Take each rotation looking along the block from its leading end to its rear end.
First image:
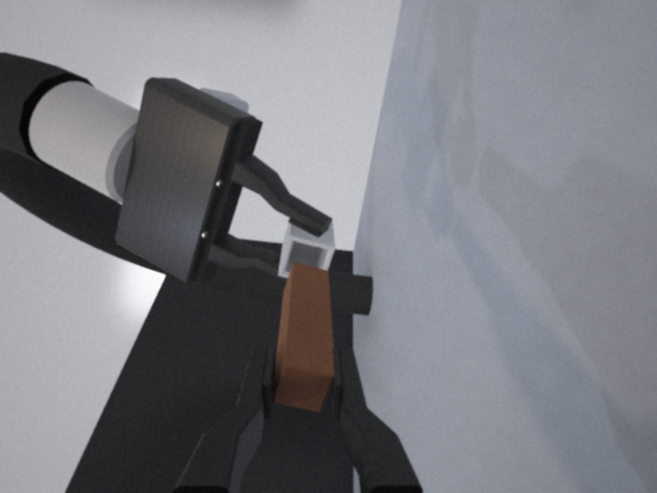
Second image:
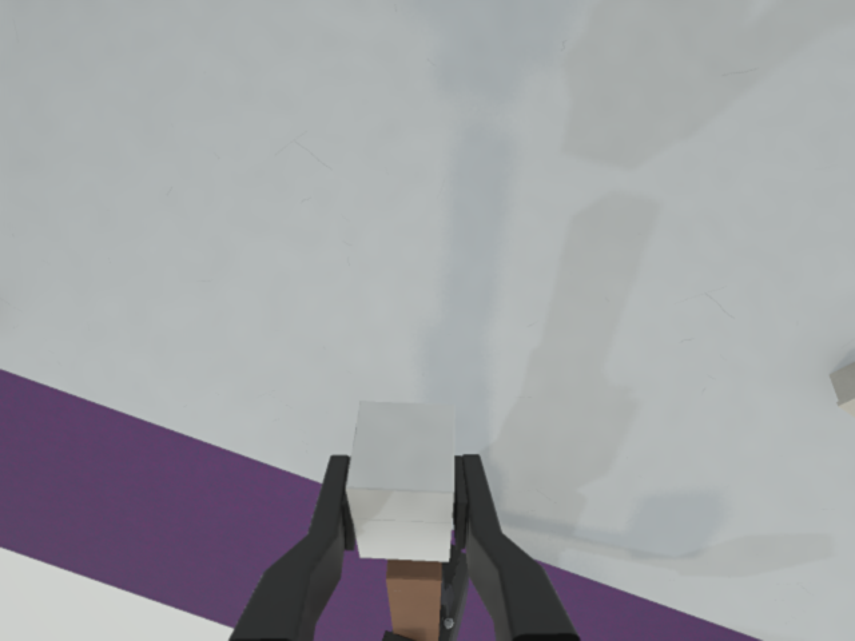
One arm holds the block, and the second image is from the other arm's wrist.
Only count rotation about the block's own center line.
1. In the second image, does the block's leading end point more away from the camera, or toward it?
Toward
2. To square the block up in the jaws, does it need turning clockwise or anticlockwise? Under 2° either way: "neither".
Clockwise
